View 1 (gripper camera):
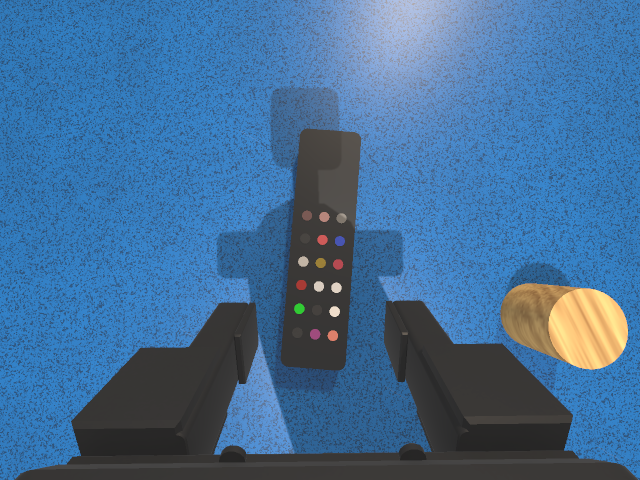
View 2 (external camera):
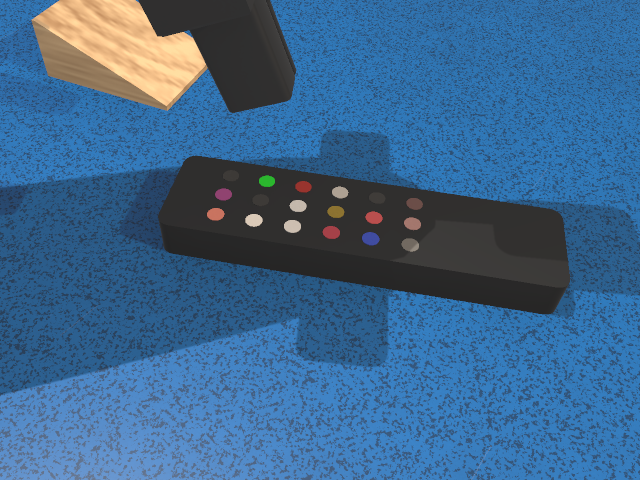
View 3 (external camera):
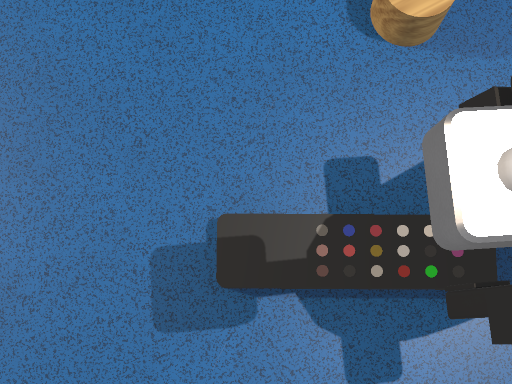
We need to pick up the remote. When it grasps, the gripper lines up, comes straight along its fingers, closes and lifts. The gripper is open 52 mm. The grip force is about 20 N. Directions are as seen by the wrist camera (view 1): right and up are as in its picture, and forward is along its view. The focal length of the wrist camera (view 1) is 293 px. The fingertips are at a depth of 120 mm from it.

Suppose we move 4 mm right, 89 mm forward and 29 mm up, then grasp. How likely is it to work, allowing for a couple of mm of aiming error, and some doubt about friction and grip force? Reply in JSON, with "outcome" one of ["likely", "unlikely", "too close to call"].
{"outcome": "too close to call"}

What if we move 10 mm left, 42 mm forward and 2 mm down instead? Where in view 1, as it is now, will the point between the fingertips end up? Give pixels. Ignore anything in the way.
[301, 305]

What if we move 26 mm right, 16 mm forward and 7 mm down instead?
[376, 329]

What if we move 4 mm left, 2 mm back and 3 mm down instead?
[311, 330]

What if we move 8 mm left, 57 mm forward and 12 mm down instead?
[306, 315]

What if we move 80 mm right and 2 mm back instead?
[519, 324]

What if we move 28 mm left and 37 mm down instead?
[253, 412]

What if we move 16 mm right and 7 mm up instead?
[360, 305]

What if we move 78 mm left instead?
[129, 322]
